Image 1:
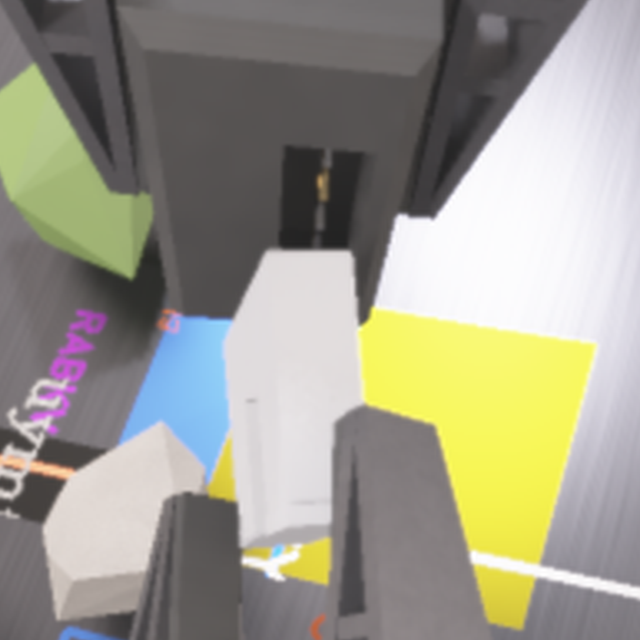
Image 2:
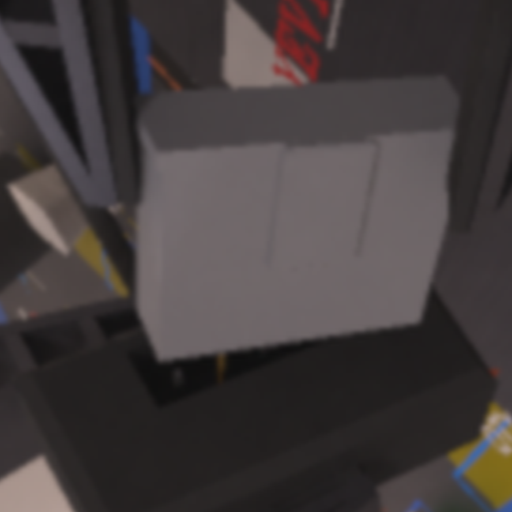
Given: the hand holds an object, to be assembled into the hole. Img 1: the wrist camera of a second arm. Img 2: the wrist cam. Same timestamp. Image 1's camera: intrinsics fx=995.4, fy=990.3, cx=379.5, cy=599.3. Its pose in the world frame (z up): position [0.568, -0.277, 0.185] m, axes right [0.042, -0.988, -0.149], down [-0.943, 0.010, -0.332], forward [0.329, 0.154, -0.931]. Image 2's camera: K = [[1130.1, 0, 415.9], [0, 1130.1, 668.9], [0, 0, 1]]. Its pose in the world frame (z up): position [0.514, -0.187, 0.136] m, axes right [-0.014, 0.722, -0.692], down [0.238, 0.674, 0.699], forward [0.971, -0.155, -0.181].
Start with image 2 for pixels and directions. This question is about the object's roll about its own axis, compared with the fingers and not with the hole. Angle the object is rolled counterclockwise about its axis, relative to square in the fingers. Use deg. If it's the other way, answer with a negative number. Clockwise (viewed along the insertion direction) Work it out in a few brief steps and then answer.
Across its leading end, its midline runs from (148, 336) to (405, 300)
Square in the fingers, that would run from (142, 298) to (416, 336)
So it's rolled about 22° counterclockwise
=> 22
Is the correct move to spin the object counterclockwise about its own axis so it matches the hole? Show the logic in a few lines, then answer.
Across its leading end, its midline runs from (148, 336) to (405, 300)
Matched to the hole, that would run from (156, 351) to (396, 287)
So it's rolled about 9° clockwise
=> Yes
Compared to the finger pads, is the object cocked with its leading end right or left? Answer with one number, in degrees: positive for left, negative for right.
5
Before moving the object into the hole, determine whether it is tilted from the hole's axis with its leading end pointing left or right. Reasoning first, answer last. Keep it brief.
Leading end at (282, 317)
20 mm back along its center line: (302, 172)
If it were straight, that would be at (285, 195)
The difference has a component of 16.9 px right
At about 9.58 px/mm, that's 16.9 / 9.58 = 1.8 mm
Its rear end leans asin(1.8 / 20) = 5° that way, so its leading end points left
=> Left
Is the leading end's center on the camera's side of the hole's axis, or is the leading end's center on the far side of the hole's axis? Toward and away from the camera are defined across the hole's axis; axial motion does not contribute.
Camera's side
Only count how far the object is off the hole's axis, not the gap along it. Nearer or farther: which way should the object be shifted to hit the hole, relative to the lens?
Farther
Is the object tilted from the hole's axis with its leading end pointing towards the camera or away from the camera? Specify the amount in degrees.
Towards, 11°
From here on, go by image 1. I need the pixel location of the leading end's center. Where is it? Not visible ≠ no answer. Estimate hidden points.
(279, 300)
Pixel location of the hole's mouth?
(319, 239)
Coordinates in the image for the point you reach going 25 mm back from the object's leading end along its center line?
(297, 520)
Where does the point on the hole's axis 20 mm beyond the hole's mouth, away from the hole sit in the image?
(314, 404)
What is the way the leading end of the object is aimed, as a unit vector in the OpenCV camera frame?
[-0.08, -1.00, -0.01]
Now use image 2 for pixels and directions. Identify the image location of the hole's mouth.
(262, 331)
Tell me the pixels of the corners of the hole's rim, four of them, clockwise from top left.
(124, 352), (359, 260), (394, 312), (158, 409)
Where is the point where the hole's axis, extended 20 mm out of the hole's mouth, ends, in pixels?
(262, 219)
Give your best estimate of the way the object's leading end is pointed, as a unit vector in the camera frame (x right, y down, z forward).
[-0.21, 0.51, 0.83]
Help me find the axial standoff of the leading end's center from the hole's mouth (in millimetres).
7.8 mm
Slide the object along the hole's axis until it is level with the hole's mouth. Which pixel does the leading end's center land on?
(281, 356)
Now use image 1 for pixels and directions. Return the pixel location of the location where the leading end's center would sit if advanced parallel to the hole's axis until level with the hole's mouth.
(281, 237)
